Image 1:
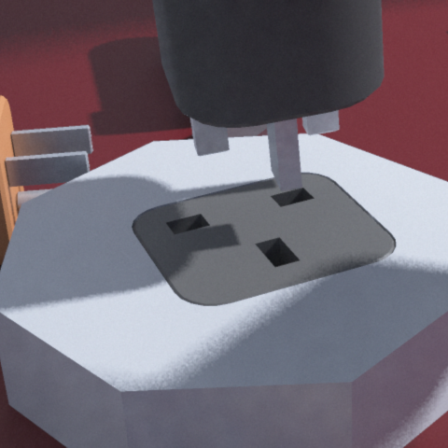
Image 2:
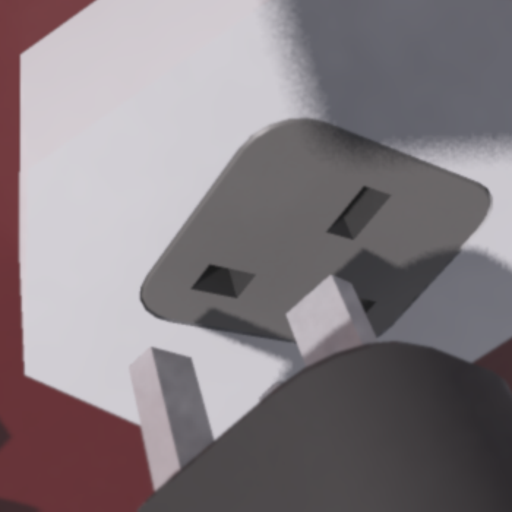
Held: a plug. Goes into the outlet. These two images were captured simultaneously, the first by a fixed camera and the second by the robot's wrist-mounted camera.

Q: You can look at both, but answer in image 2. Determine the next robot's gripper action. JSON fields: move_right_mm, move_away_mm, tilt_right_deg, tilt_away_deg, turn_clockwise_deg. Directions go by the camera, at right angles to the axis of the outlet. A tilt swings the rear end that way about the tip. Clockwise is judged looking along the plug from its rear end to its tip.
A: {"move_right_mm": 9.9, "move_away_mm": 0.4, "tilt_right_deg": -2, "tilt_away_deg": -2, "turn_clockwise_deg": -12}

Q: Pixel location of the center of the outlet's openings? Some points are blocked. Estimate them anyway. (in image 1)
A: (260, 233)

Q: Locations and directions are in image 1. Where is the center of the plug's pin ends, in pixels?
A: (277, 162)

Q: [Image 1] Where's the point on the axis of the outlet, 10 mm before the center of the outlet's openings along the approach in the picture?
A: (258, 186)

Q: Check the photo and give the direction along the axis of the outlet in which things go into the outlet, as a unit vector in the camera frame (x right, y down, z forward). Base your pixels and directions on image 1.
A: [0.06, 0.86, 0.51]

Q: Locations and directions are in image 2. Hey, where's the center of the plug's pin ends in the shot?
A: (276, 331)

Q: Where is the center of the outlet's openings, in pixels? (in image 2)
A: (327, 251)

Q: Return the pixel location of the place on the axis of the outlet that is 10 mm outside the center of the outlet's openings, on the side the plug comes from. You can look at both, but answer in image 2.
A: (349, 305)

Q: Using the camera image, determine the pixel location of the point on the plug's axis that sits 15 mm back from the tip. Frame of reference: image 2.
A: (313, 433)

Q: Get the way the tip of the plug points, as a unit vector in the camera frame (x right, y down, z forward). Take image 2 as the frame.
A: [-0.40, -0.66, 0.64]

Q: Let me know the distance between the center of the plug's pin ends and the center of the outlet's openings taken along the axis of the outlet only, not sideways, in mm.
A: 9.9

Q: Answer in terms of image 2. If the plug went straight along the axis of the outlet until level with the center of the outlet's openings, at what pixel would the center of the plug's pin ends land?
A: (258, 274)

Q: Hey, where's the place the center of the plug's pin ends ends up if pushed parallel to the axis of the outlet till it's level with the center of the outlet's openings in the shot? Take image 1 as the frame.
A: (279, 207)
